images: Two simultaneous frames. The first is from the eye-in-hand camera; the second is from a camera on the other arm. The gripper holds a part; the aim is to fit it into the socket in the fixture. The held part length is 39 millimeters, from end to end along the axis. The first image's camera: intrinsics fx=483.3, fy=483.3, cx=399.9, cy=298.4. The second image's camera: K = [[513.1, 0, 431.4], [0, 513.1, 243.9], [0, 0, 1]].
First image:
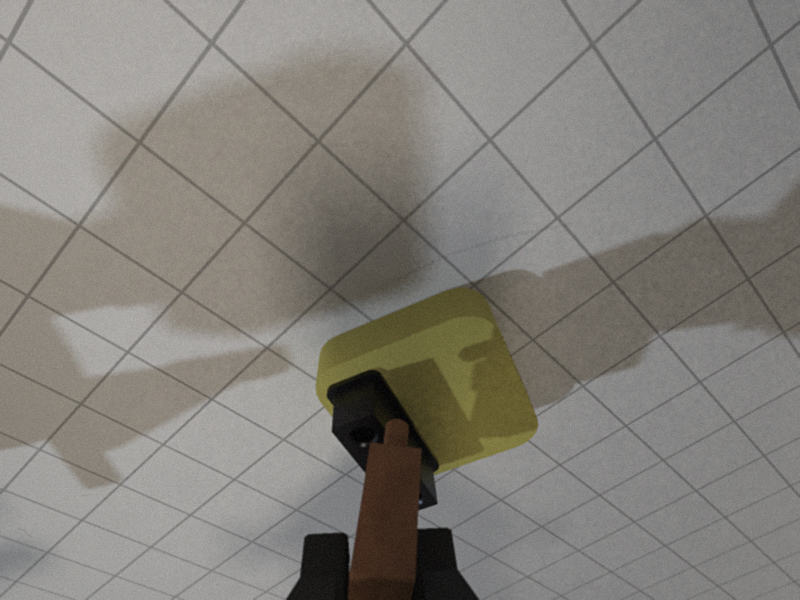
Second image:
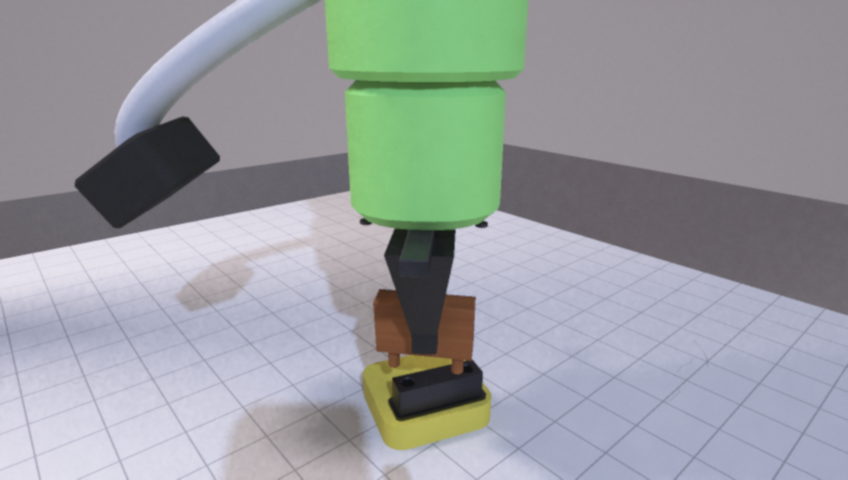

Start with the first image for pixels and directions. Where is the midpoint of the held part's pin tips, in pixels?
(392, 464)
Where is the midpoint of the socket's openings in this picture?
(388, 469)
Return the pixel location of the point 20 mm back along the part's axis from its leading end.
(384, 539)
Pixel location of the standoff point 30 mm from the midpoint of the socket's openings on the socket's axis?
(393, 585)
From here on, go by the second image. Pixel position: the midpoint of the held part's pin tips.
(425, 367)
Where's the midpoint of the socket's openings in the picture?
(438, 375)
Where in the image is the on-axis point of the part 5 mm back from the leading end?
(425, 359)
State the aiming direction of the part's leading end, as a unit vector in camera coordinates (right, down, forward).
[0.00, 0.88, 0.48]
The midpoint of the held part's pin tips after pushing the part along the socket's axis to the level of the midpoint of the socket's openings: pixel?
(425, 373)
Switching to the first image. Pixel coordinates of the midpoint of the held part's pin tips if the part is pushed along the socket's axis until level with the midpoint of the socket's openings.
(391, 455)
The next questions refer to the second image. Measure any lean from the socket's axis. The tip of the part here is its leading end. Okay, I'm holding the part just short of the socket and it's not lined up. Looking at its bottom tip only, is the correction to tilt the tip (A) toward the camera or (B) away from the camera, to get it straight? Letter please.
A
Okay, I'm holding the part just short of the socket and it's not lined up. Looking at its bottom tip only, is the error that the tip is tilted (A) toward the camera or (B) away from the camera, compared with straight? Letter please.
B
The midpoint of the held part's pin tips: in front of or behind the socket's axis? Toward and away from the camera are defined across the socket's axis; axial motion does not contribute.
behind
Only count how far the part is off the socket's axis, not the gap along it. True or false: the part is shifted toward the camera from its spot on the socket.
False
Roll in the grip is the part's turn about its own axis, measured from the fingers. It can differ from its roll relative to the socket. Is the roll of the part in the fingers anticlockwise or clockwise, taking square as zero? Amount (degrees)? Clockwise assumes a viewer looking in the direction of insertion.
clockwise, 5°
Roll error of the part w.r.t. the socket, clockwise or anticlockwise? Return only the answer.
clockwise
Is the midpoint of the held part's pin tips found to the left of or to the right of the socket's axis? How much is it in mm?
left, 5.9 mm
